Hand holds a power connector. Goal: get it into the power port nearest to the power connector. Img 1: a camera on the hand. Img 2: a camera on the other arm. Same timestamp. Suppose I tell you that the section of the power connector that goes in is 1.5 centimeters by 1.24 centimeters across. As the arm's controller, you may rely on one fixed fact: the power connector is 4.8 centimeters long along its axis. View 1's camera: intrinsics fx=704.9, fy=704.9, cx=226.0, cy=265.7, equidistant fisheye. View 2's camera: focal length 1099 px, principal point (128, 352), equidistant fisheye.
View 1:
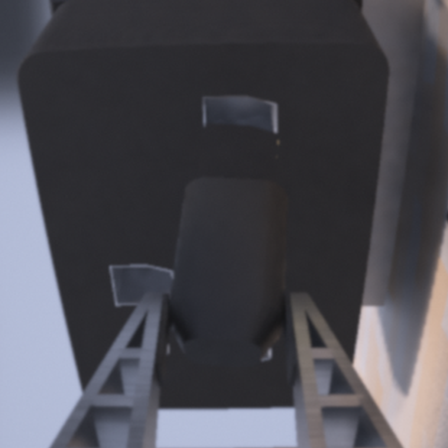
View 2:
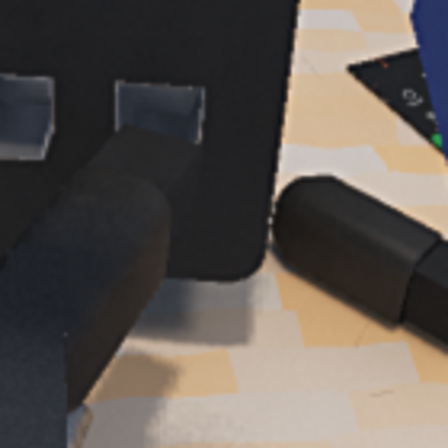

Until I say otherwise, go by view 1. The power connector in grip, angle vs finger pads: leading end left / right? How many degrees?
5 degrees right

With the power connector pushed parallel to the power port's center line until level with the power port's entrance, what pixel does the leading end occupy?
(240, 119)

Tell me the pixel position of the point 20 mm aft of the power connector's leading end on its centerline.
(234, 220)

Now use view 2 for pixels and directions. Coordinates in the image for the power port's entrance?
(158, 127)

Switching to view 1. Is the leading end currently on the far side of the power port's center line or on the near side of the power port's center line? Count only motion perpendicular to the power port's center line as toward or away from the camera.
Near side

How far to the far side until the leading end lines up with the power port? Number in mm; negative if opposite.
1.1

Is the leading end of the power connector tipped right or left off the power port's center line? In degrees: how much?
5 degrees right

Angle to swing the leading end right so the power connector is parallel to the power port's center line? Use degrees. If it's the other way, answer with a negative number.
-5

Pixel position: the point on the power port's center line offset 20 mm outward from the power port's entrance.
(241, 168)

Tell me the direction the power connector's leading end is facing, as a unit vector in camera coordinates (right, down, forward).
[0.08, -0.83, 0.55]

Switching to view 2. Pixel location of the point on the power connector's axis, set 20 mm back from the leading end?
(104, 248)

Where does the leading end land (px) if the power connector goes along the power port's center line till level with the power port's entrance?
(165, 128)

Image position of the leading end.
(159, 175)

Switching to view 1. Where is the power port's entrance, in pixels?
(240, 123)

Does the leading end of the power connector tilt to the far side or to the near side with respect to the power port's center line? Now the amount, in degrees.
18 degrees to the near side

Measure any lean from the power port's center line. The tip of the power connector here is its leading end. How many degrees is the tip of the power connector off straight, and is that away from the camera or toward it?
18°, toward the camera

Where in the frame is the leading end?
(241, 144)
